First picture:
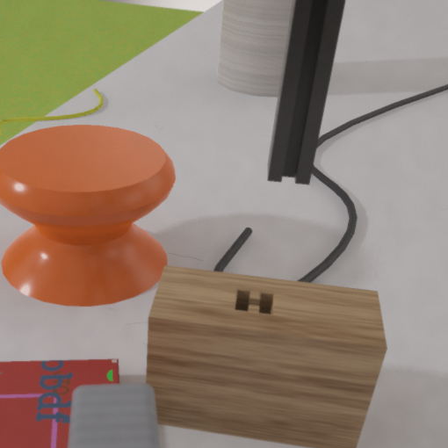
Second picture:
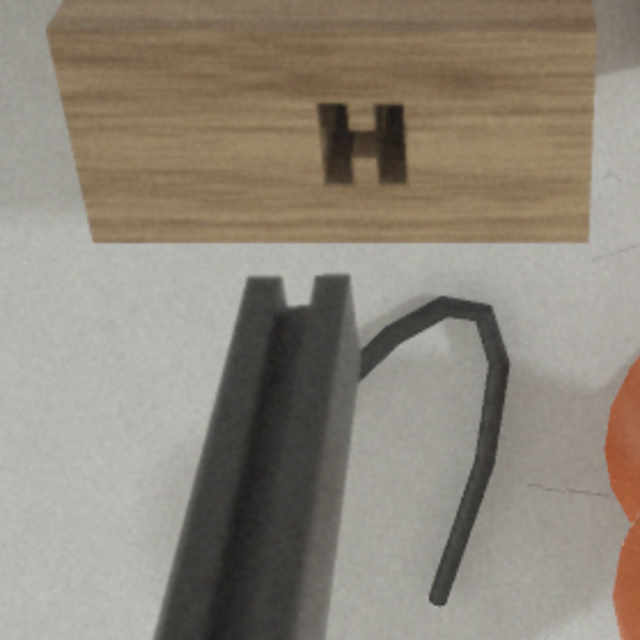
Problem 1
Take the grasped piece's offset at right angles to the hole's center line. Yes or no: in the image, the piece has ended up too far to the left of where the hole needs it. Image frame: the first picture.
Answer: No
